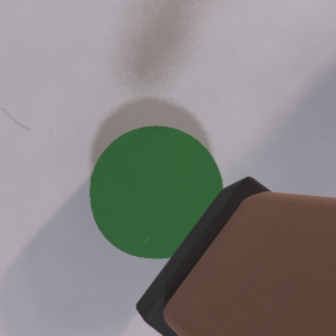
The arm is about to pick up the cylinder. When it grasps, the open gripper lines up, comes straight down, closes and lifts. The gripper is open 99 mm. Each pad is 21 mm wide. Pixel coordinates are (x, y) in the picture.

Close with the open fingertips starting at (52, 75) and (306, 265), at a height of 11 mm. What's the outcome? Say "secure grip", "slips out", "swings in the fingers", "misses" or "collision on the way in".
secure grip
